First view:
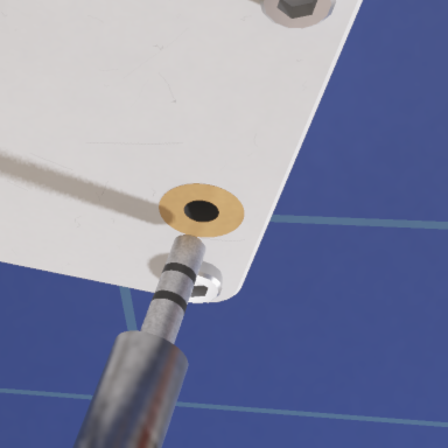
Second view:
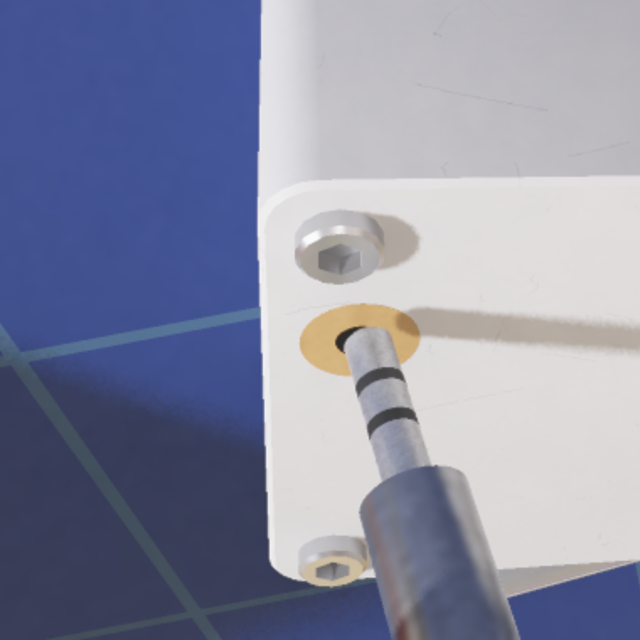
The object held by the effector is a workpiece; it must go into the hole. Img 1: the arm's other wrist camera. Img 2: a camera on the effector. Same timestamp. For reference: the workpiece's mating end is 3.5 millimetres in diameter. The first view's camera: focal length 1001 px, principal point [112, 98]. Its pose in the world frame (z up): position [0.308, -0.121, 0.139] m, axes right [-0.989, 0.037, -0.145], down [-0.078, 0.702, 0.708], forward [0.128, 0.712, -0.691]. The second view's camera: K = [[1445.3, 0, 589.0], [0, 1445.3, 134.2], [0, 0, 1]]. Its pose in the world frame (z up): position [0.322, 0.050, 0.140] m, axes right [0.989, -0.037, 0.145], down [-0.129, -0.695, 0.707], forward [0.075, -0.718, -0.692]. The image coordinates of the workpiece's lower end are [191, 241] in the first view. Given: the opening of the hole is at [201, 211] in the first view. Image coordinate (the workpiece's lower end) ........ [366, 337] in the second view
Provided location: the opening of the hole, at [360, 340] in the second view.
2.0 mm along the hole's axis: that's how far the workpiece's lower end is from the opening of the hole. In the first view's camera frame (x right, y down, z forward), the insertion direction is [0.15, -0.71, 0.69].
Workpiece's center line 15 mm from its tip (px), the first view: [147, 363]
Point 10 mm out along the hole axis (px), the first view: [192, 291]
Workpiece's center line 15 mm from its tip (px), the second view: [418, 512]
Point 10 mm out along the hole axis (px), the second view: [365, 455]
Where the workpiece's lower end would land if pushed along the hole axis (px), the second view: [365, 316]
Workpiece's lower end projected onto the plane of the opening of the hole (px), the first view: [193, 227]
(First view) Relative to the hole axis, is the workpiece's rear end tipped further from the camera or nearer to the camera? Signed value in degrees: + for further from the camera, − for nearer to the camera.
0
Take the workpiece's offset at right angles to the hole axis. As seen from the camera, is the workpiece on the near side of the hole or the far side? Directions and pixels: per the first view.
far
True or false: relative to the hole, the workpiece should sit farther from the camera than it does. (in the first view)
False
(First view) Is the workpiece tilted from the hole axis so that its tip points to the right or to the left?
Right
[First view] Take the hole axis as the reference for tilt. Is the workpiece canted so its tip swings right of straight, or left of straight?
Right
